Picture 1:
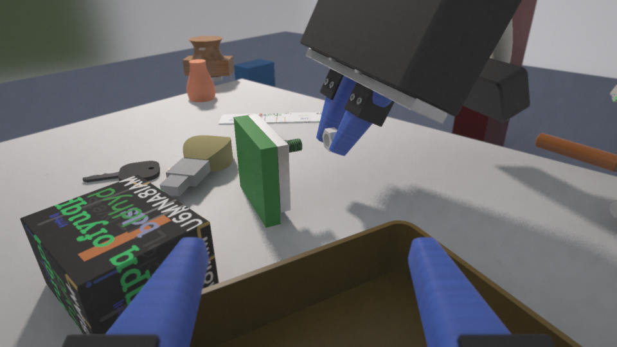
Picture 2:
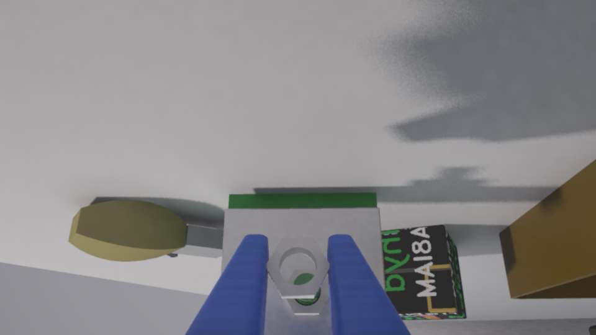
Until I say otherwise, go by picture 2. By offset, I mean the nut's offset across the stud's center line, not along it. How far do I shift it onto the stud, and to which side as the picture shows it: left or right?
1.7 mm to the right
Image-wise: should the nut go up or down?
Down
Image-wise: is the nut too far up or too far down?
Too far up
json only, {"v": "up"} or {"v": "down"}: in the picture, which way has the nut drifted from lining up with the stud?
{"v": "up"}
